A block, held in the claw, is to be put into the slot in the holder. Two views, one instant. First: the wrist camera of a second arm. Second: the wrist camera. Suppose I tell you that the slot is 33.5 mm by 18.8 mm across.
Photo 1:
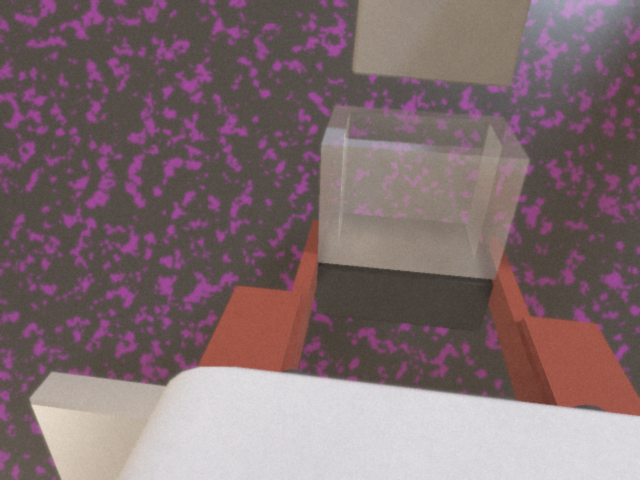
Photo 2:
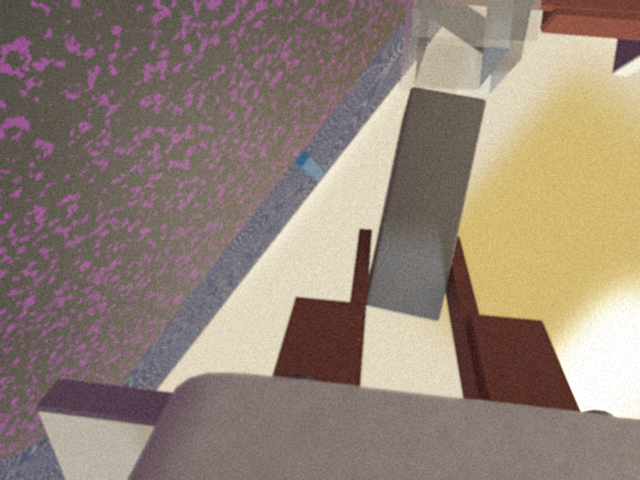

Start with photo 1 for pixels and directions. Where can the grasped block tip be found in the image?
(426, 75)
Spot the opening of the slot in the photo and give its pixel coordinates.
(420, 129)
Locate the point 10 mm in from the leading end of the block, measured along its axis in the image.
(435, 26)
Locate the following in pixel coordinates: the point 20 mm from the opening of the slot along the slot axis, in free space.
(434, 34)
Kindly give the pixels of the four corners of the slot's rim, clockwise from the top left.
(349, 111), (488, 120), (504, 150), (343, 138)
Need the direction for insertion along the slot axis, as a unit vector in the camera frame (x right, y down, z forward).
[-0.03, 0.84, 0.54]
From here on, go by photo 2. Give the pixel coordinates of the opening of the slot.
(455, 70)
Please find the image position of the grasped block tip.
(438, 111)
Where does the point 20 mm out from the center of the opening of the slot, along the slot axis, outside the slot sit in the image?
(448, 146)
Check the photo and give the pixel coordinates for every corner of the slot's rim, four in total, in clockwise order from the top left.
(427, 44), (511, 47), (478, 90), (413, 86)
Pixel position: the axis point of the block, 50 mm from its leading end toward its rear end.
(399, 295)
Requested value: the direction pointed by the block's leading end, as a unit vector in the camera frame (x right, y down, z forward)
[0.20, -0.98, -0.02]
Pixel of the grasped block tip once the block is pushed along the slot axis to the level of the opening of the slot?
(442, 69)
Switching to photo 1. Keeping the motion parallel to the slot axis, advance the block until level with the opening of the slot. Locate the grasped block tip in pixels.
(419, 124)
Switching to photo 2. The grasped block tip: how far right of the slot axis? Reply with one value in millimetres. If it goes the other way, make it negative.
-3.4
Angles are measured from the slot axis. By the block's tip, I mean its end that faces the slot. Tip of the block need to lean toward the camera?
Yes
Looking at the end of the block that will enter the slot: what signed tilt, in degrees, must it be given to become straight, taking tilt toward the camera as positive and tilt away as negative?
3°
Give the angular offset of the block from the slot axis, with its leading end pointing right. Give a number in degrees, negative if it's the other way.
7
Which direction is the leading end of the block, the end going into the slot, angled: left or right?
right
